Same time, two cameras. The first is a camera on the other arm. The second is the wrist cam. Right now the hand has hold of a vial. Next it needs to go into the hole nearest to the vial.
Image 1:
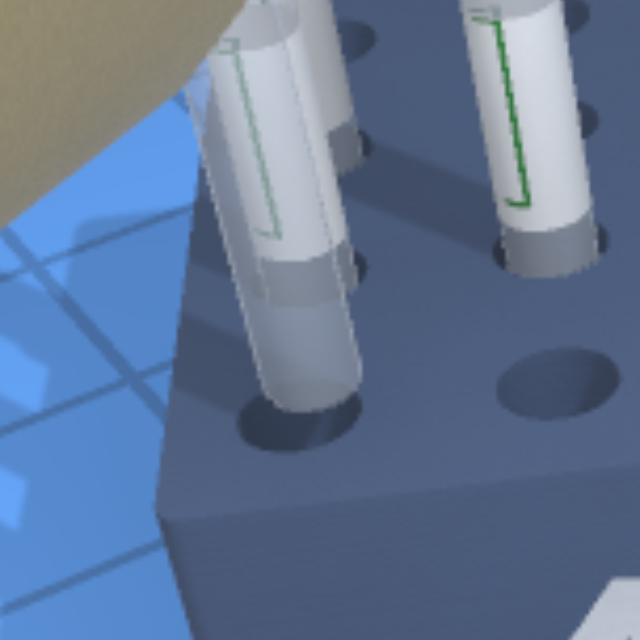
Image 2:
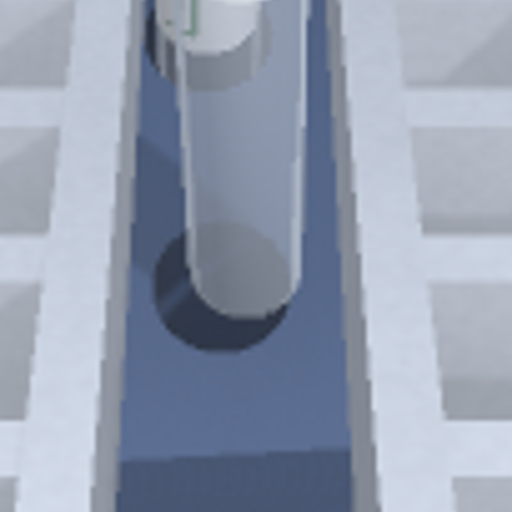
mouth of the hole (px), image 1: (299, 414)
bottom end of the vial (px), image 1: (314, 387)
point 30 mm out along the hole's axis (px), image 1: (238, 168)
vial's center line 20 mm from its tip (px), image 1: (273, 221)
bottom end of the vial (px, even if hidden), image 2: (245, 270)
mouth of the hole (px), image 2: (221, 286)
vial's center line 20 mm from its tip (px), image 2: (243, 161)
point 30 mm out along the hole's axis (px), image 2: (220, 129)
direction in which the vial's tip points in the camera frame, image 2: [0.01, 0.66, 0.75]
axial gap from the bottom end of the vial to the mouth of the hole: 3 mm
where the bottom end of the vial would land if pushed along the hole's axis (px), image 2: (245, 286)
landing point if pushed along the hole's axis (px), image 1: (320, 413)
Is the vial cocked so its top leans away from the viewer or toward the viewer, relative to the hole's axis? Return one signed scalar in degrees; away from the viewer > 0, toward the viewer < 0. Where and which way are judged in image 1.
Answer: +2
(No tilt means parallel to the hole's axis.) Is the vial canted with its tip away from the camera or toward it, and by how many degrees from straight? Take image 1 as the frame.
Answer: Tip toward the camera, 2°
